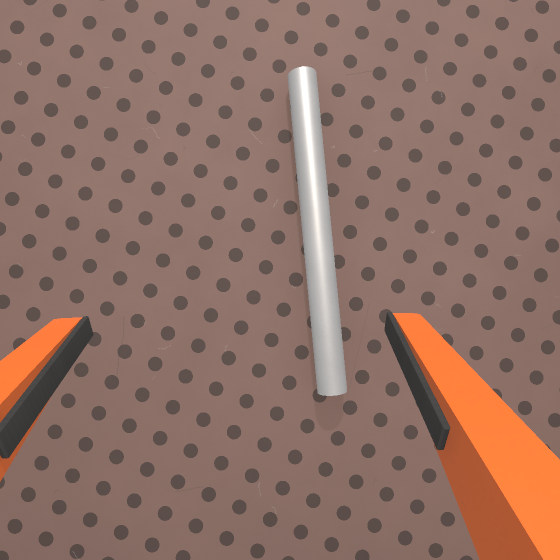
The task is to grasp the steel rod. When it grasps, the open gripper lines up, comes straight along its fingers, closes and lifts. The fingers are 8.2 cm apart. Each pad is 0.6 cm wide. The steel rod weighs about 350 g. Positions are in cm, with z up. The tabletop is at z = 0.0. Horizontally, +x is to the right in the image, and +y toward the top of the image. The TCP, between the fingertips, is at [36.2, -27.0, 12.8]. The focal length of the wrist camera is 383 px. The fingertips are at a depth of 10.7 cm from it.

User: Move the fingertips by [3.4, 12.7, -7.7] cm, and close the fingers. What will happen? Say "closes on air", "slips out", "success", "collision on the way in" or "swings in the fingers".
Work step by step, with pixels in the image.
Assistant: Open fingertips: [239, 52] and [405, 52]
Their height above the table: 5.1 cm
Way in: clear.
Between the pads: nothing. They close 6.4 cm to the side of it.
Answer: closes on air

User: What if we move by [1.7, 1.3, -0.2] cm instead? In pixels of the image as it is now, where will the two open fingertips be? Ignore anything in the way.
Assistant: [157, 277] and [442, 273]

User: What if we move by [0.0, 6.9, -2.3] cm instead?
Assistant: [127, 120] and [364, 118]

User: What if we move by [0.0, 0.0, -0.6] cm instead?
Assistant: [101, 324] and [379, 320]
